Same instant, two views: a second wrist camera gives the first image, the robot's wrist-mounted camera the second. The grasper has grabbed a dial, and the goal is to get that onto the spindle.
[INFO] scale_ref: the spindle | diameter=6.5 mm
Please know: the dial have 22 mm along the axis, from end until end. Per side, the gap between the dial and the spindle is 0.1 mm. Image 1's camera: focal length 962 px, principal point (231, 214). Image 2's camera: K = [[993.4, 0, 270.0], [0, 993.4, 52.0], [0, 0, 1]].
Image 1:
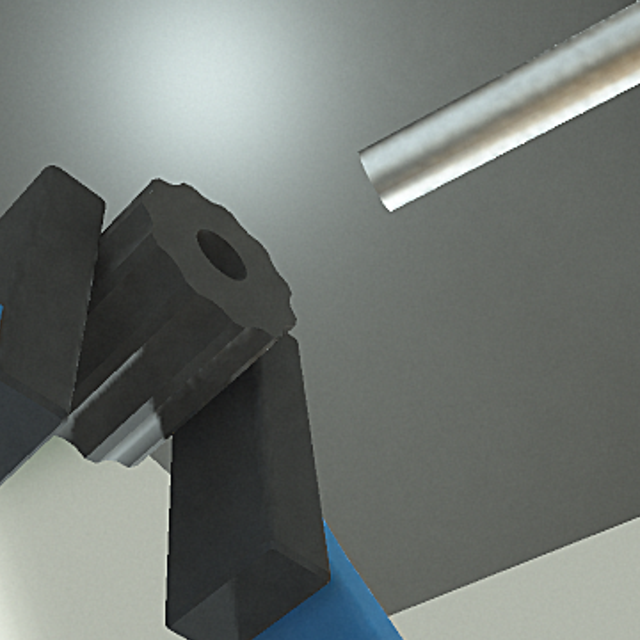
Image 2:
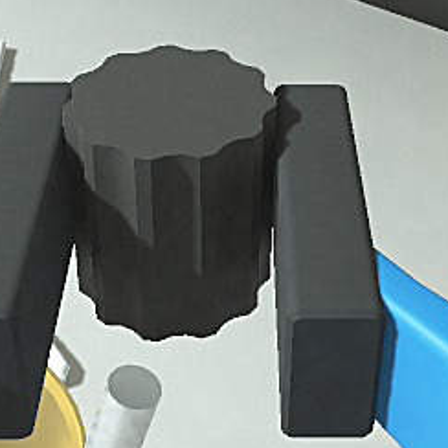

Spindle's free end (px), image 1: (374, 181)
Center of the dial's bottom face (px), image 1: (222, 254)
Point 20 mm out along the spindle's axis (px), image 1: (198, 273)
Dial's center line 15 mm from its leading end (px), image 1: (129, 344)
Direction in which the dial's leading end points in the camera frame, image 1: [0.67, -0.65, -0.36]
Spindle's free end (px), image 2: (134, 386)
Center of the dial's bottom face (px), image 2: (175, 270)
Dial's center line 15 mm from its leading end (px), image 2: (172, 159)
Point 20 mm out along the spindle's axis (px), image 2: (181, 259)
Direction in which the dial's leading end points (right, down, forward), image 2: [-0.03, 0.87, 0.50]
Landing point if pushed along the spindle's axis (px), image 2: (135, 378)
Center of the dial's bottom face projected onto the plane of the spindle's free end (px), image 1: (373, 174)

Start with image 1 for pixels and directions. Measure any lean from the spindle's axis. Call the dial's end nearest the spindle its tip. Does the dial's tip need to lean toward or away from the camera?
It needs to lean away from the camera.

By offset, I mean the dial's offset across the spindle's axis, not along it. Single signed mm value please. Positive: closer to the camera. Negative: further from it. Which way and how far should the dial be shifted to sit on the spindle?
1.1

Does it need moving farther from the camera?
No.

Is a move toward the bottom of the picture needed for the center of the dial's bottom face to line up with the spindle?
Yes

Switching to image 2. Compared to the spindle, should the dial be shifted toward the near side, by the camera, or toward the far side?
Toward the near side, 1.2 mm.

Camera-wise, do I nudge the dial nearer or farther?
nearer
